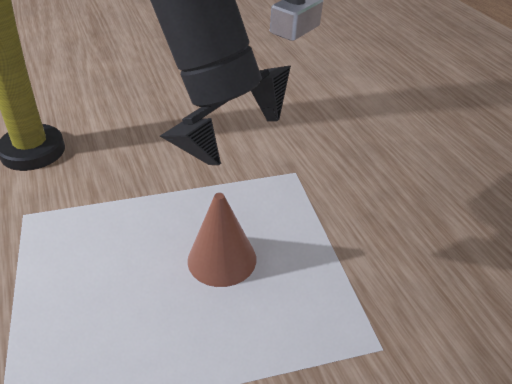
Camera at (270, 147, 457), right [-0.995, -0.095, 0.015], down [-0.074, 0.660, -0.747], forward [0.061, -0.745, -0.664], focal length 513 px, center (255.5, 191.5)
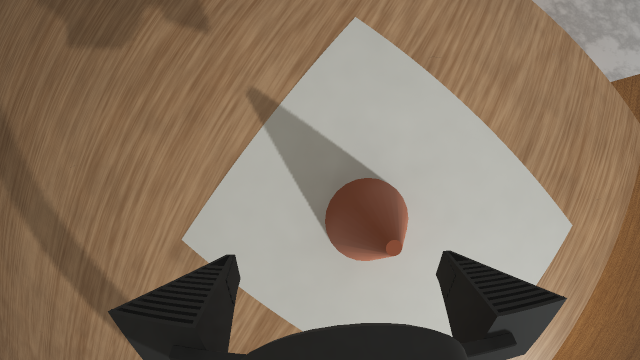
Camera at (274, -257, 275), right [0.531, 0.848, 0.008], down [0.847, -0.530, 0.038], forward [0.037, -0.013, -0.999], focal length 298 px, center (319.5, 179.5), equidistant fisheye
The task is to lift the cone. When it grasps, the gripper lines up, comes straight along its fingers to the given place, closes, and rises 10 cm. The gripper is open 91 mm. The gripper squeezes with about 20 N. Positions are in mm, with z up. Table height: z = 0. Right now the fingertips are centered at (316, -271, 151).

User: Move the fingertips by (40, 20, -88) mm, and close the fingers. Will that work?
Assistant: No
